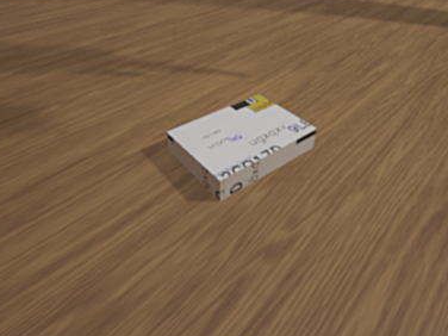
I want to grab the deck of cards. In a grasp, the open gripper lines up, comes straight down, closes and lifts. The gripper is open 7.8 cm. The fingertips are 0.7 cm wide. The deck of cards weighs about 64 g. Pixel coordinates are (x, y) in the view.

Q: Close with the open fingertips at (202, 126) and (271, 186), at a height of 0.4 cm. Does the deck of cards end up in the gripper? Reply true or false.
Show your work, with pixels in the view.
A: Way in: clear.
The fingers overlap it by 1.3 cm from their tips.
Width at the pads: 5.8 cm
Once gripped, the pads press on it head-on.
Weight: about 64 g
Center of mass: (242, 140), 1.0 cm horizontally from the middle of where it's gripped
The pads can hold that.
Answer: true
